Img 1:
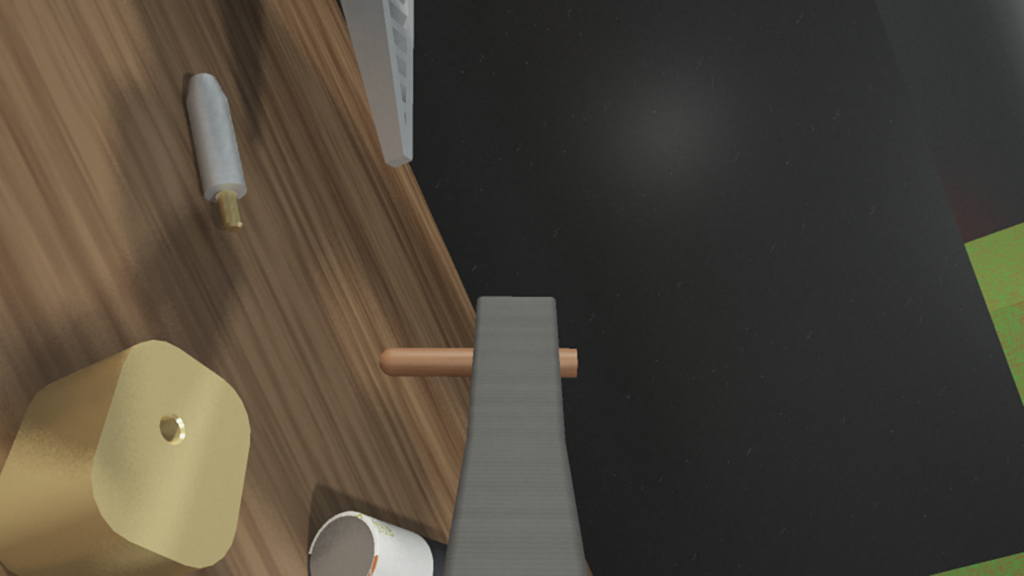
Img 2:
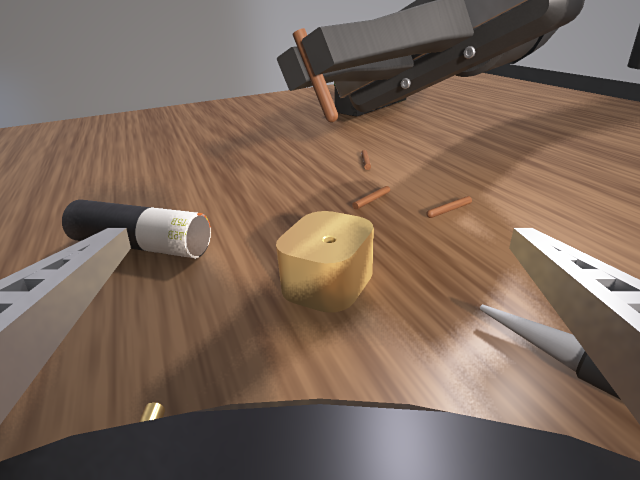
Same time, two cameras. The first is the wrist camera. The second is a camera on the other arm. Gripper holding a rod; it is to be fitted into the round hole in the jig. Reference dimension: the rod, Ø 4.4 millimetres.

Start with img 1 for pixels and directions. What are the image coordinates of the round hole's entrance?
(172,428)

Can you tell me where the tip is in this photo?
(379,362)

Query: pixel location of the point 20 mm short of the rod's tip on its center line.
(508,362)

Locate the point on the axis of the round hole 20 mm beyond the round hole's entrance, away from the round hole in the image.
(264,391)

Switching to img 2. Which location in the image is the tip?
(333,121)

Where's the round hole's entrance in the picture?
(329,239)

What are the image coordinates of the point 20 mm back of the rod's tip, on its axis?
(311,63)

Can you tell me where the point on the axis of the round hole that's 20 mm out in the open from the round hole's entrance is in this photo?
(327,191)

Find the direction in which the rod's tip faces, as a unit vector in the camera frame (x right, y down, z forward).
[0.38, 0.90, 0.19]

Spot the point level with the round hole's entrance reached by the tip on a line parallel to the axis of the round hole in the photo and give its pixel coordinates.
(337,234)

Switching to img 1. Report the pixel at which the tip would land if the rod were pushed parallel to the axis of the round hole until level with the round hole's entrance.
(161,448)

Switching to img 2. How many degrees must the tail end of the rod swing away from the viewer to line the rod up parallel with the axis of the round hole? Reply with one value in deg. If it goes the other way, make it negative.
-18

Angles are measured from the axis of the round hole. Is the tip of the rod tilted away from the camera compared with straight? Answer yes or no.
no

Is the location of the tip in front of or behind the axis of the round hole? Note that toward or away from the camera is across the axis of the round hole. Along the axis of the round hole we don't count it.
behind

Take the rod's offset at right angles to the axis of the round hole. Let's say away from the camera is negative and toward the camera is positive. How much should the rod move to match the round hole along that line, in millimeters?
+3.5 mm

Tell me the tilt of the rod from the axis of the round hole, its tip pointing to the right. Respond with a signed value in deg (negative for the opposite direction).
20
